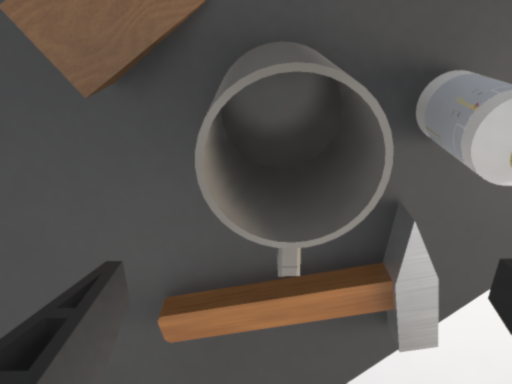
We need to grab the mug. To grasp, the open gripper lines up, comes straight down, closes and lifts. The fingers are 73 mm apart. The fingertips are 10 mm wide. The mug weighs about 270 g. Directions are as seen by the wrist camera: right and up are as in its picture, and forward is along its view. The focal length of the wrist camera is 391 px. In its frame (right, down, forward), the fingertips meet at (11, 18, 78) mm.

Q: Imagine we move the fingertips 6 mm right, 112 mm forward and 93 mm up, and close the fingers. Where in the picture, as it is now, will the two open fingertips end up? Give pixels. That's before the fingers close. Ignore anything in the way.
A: (215, 36) and (366, 35)

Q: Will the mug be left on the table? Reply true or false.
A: true
